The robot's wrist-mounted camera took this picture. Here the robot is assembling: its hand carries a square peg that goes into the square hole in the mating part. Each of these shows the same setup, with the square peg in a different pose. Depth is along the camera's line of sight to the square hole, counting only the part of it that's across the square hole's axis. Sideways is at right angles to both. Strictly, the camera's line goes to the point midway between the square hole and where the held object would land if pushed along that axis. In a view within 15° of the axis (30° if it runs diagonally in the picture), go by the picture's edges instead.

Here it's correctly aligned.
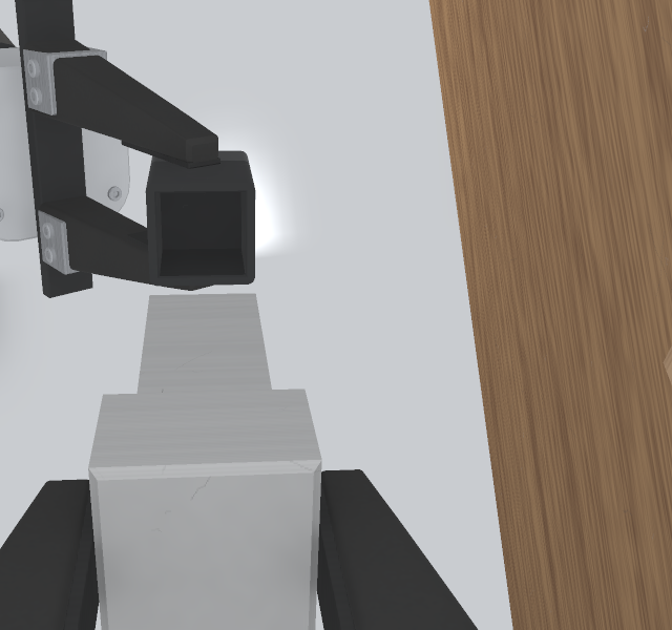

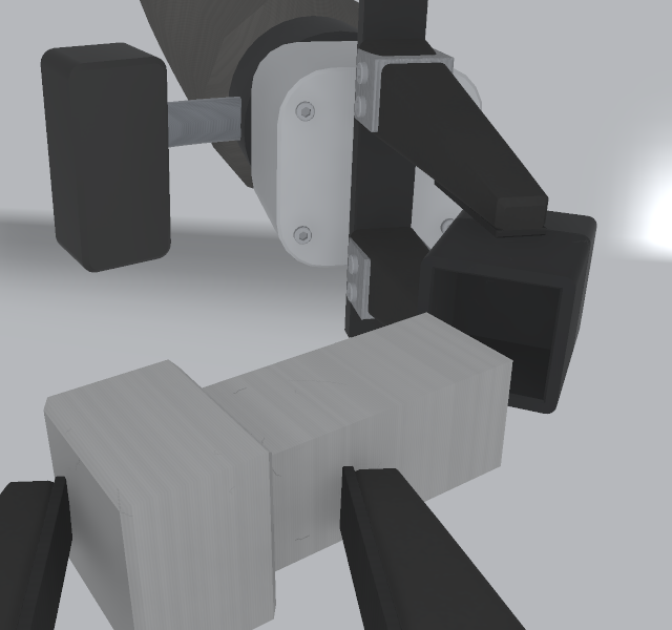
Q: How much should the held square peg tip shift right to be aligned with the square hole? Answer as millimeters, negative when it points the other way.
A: 0.0
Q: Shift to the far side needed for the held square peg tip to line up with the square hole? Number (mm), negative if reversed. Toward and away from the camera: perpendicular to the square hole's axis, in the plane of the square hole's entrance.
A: 0.0
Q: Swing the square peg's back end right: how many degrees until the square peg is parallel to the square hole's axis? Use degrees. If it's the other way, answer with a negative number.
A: 31
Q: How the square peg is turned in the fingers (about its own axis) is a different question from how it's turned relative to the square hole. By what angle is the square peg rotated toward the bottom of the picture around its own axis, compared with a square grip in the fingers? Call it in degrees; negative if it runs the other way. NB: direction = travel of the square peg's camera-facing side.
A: -5
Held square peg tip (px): [462, 387]
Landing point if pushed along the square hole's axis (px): [488, 335]
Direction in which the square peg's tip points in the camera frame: [0.84, -0.26, 0.47]

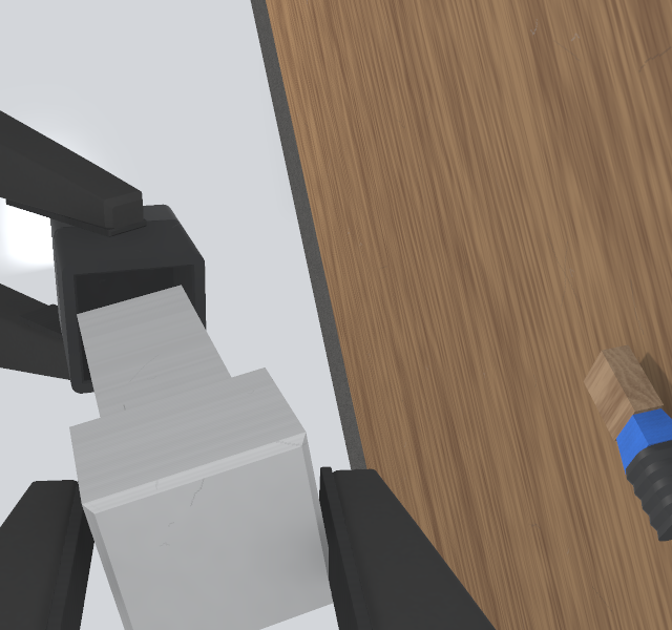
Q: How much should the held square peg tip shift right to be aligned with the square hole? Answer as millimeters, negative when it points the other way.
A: 0.5
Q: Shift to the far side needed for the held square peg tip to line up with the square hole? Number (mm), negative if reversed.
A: 0.2
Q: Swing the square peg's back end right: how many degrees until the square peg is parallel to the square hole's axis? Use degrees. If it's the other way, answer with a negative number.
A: 0
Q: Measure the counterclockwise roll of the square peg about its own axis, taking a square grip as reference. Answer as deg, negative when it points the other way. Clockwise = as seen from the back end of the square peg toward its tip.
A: 11
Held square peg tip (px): [142, 346]
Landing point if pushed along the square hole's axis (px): [134, 324]
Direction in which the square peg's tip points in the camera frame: [-0.29, -0.38, 0.88]

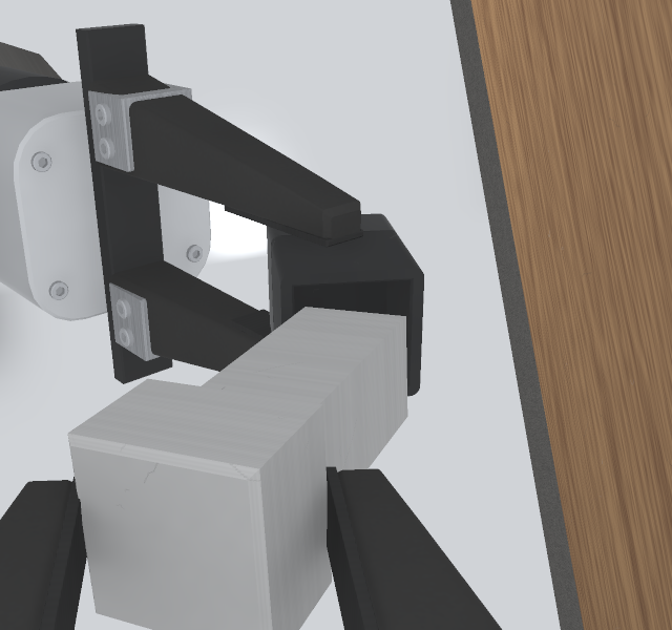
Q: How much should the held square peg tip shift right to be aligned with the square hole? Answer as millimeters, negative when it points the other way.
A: 0.9
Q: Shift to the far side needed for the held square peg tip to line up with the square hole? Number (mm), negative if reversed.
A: -0.3
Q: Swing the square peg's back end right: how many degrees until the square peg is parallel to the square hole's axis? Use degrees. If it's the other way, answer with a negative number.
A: 28
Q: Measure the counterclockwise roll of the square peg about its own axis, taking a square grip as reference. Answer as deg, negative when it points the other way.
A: 5
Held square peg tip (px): [356, 361]
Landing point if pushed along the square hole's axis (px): [348, 340]
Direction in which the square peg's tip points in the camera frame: [0.44, -0.32, 0.84]
